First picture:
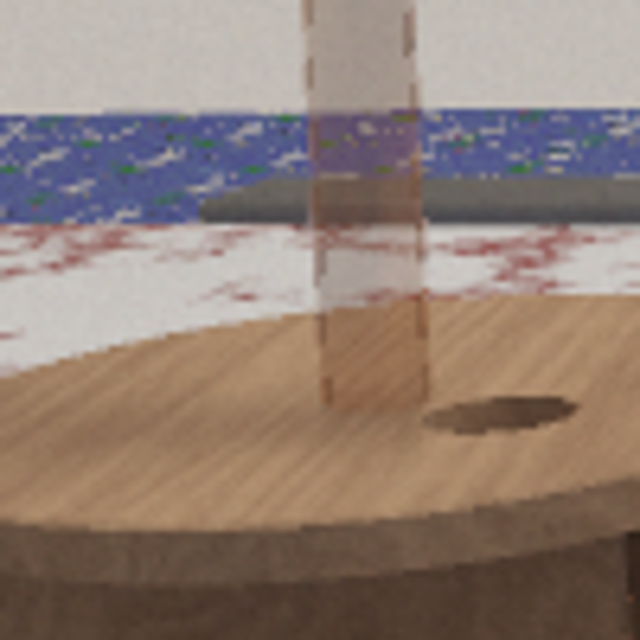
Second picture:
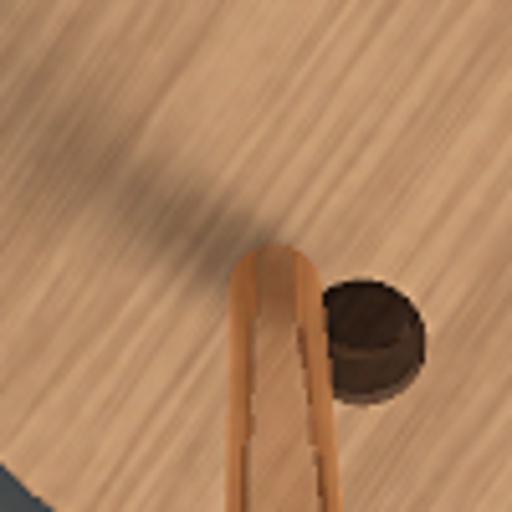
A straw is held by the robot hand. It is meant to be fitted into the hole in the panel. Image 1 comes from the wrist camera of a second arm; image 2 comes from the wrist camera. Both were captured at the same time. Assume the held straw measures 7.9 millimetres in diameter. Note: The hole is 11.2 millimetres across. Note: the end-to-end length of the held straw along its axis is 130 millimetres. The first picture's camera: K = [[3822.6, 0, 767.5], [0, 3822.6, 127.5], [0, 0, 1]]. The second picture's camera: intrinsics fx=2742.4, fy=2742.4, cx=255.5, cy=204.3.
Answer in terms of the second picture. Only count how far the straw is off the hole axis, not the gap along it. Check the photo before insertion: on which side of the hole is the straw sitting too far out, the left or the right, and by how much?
The left, 7.4 mm

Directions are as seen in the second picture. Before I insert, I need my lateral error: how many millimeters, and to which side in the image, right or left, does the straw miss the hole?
7.4 mm, left

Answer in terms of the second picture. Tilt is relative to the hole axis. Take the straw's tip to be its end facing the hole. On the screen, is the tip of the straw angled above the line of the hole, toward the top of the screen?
Yes

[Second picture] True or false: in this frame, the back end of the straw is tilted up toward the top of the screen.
False

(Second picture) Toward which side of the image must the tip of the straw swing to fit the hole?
Right

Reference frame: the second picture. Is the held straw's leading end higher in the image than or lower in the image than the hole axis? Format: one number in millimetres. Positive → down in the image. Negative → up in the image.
-5.0
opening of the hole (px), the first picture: [500, 414]
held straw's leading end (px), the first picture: [376, 398]
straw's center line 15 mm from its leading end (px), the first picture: [366, 192]
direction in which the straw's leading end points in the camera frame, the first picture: [0.03, 0.98, 0.20]
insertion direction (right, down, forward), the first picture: [0.08, 0.98, 0.15]
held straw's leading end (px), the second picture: [275, 288]
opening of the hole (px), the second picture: [361, 342]
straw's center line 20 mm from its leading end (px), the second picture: [278, 361]
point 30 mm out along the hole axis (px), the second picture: [366, 439]
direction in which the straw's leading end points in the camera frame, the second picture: [0.00, -0.25, 0.97]
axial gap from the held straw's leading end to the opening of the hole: 1.5 mm
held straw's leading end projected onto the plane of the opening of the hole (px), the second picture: [275, 284]
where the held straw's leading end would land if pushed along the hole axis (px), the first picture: [378, 419]
